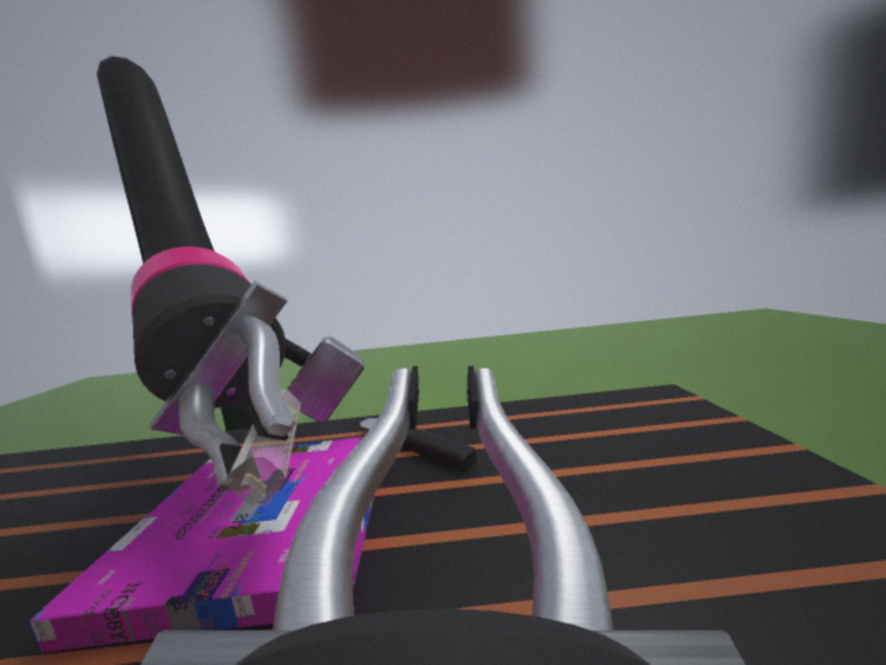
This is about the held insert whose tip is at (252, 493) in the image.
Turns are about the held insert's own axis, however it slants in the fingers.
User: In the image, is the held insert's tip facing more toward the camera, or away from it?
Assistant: Toward
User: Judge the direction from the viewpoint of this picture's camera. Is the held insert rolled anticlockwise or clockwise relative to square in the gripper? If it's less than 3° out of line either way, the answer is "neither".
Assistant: Clockwise
